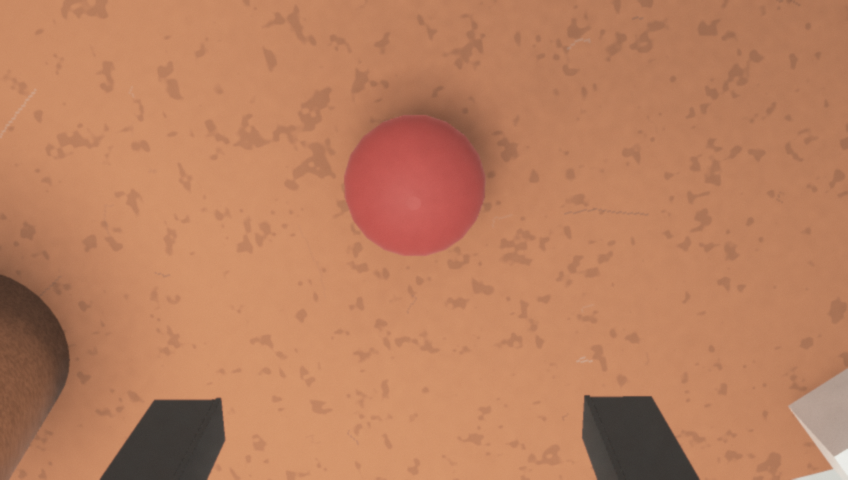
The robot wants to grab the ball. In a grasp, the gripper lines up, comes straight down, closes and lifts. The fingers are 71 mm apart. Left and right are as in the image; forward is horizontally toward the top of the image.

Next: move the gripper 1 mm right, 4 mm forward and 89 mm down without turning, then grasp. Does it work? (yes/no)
no
